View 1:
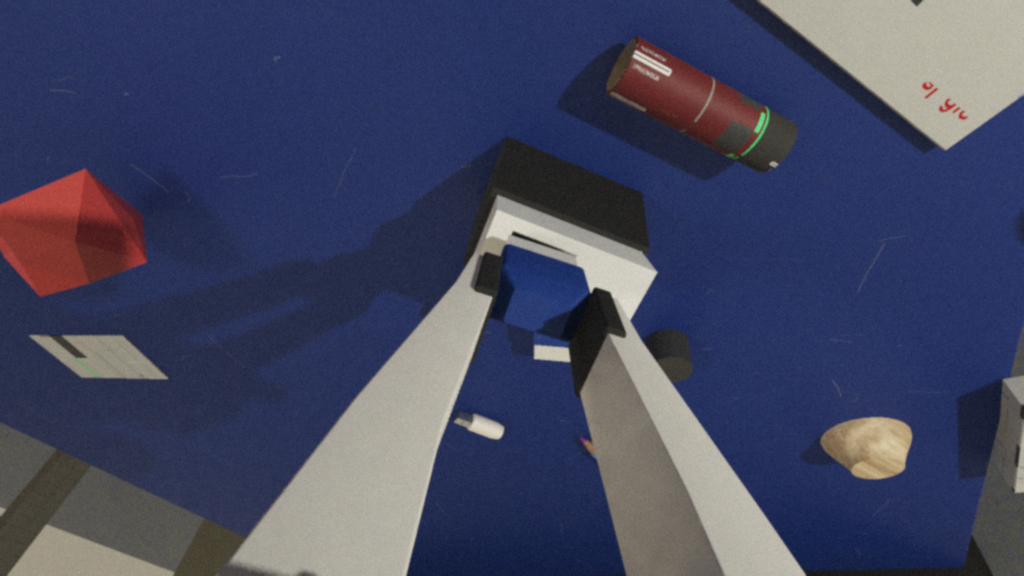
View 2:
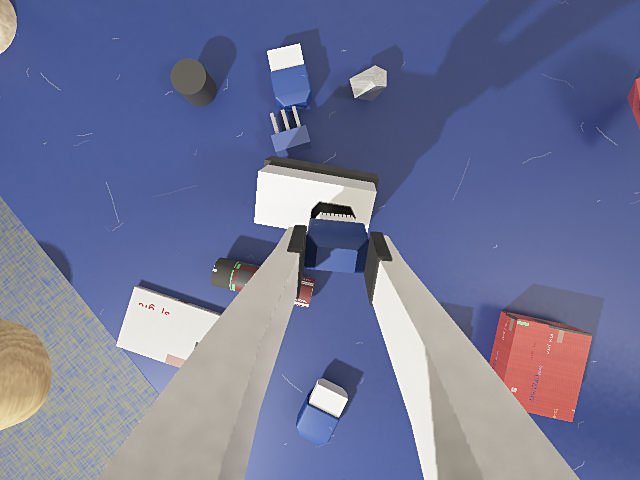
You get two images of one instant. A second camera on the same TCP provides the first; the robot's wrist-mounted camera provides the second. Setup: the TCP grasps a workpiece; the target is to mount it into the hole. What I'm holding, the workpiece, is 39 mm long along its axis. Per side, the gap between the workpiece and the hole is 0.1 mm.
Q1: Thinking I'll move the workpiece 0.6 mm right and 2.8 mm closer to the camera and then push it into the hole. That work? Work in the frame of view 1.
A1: No. That move goes the wrong way. Swing the workpiece's tail end 3° right, pivoting on its tip. Twist it 4° clockwise, as seen from its tail end. Move the workpiece 0.6 mm right and 2.8 mm farther from the camera. Then slide it straight in.
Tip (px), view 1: (535, 262)
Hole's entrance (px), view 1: (537, 260)
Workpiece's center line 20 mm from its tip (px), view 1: (536, 285)
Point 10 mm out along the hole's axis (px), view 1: (539, 271)
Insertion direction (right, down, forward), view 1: [-0.02, -0.41, 0.91]
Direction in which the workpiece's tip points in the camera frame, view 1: [0.03, -0.39, 0.92]
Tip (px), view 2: (335, 225)
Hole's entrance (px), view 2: (332, 216)
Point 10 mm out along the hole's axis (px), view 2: (331, 222)
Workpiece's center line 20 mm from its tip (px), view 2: (335, 240)
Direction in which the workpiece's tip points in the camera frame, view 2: [0.03, -0.39, 0.92]
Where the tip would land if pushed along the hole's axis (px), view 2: (335, 220)
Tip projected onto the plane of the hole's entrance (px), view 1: (534, 253)
